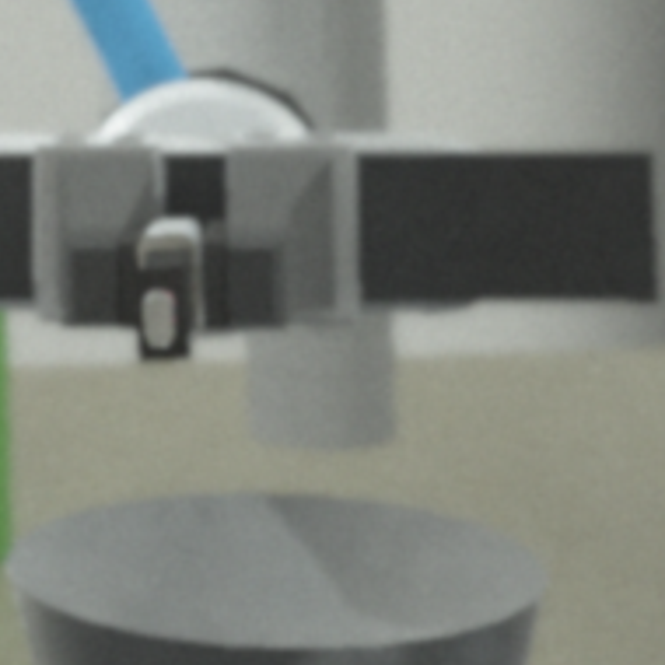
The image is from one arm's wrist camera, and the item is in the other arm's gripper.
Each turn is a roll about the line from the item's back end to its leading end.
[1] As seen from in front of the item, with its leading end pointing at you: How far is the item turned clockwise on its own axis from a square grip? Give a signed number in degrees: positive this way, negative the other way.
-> -3.8
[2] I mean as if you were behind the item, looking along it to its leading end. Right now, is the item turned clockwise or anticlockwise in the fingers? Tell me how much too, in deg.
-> Clockwise, 3.8 deg
